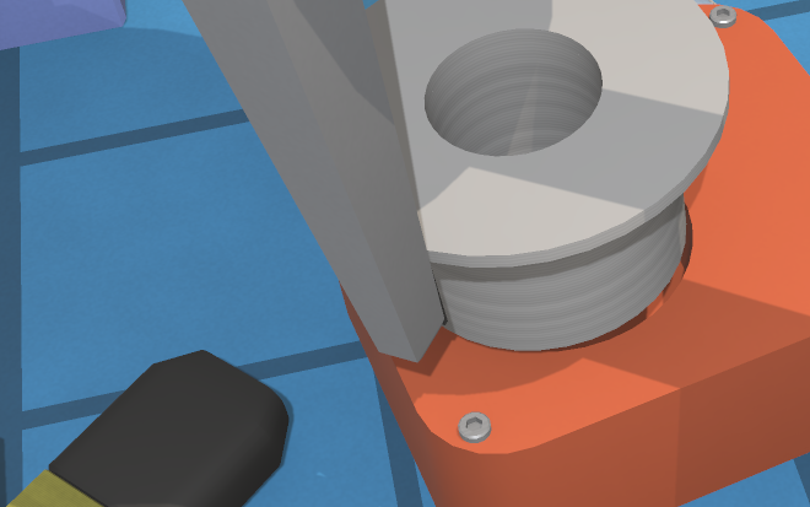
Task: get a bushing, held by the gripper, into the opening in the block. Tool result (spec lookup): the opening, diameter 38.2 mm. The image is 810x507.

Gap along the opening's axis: 3 mm
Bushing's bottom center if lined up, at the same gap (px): (548, 222)
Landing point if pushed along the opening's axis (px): (544, 250)
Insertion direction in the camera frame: [0.06, 0.61, 0.79]

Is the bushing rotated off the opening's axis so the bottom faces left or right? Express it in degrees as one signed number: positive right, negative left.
3.4
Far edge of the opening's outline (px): (538, 137)
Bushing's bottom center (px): (542, 235)

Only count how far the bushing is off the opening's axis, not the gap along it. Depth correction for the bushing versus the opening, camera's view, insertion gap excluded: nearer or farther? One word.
farther

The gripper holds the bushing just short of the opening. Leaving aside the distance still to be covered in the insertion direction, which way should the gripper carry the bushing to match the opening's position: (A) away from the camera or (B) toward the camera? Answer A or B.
A
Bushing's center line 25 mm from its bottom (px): (514, 97)
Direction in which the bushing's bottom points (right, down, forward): [0.11, 0.60, 0.79]

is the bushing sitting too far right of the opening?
no

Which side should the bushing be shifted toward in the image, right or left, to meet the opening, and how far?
Right, 1 mm
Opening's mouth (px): (549, 238)
